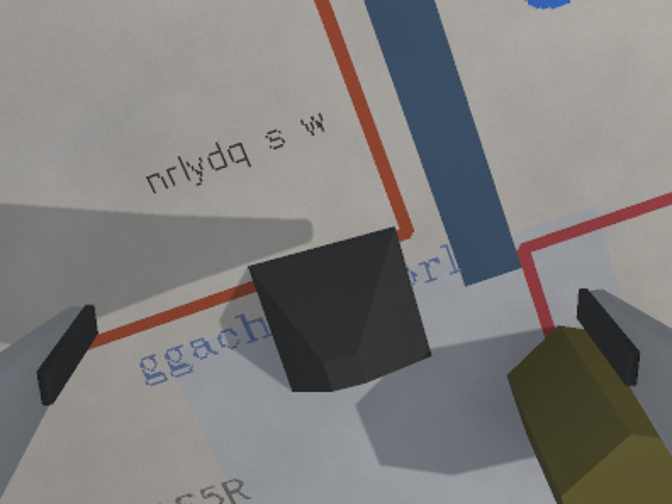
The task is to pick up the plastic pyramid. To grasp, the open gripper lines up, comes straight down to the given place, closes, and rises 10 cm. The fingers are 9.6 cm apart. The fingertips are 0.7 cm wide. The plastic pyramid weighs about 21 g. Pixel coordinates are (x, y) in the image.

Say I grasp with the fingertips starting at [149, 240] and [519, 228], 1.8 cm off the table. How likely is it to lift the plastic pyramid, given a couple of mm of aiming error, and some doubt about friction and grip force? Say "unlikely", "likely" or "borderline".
unlikely
